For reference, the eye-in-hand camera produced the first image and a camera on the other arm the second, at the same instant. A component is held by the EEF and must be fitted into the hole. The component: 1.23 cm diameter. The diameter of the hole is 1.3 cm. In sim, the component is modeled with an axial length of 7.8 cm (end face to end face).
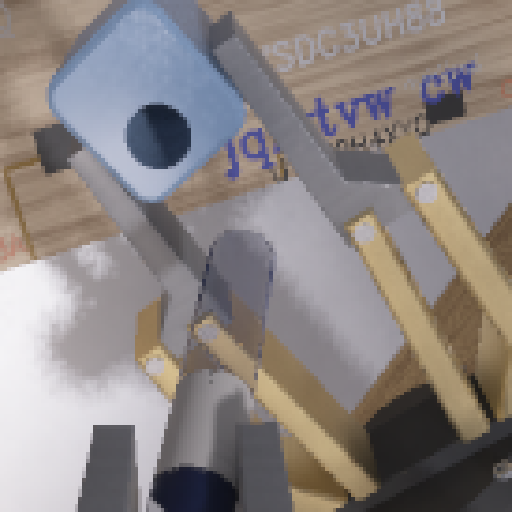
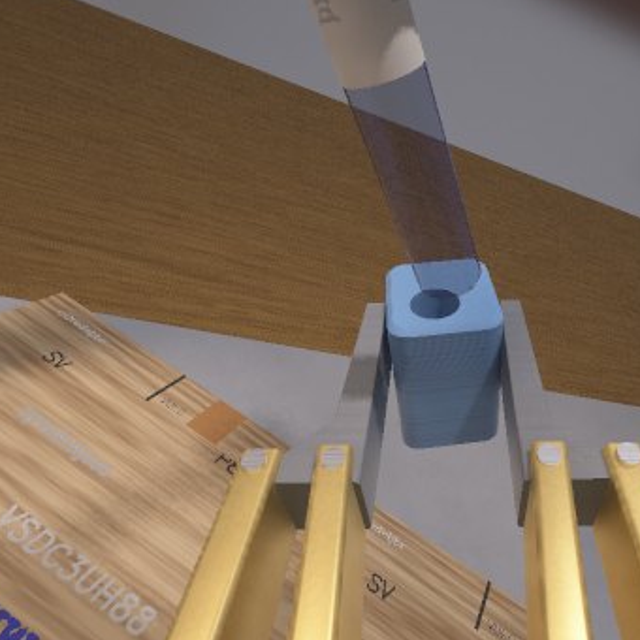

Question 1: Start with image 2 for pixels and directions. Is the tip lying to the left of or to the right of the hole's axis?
right
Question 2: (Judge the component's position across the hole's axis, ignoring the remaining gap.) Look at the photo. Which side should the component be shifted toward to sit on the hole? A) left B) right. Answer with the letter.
A
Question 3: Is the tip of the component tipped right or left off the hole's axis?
right
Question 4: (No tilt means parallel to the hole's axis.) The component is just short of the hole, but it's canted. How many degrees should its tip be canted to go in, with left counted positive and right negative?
+13°
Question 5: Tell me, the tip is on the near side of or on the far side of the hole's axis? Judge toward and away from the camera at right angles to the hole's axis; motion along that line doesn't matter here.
near side
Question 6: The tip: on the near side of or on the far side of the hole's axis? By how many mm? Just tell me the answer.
near side, 22.2 mm
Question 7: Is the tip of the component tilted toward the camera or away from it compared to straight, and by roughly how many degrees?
Away from the camera, 4°
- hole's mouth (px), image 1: (158, 137)
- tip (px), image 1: (243, 254)
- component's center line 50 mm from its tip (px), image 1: (203, 449)
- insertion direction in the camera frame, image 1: [0.02, -0.52, 0.85]
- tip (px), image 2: (450, 279)
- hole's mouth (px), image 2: (434, 303)
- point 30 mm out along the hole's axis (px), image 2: (428, 195)
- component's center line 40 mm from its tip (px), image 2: (381, 66)
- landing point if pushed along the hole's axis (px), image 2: (453, 363)
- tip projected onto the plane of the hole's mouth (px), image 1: (240, 211)
